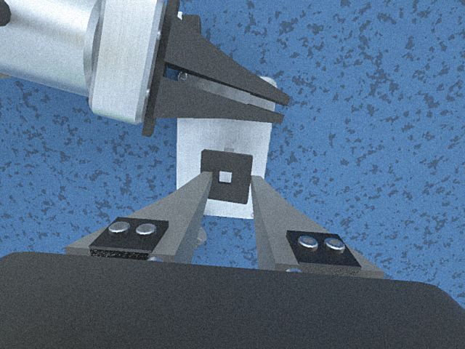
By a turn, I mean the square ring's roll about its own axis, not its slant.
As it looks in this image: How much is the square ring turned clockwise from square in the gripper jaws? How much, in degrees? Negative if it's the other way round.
1
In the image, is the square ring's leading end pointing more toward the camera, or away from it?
away
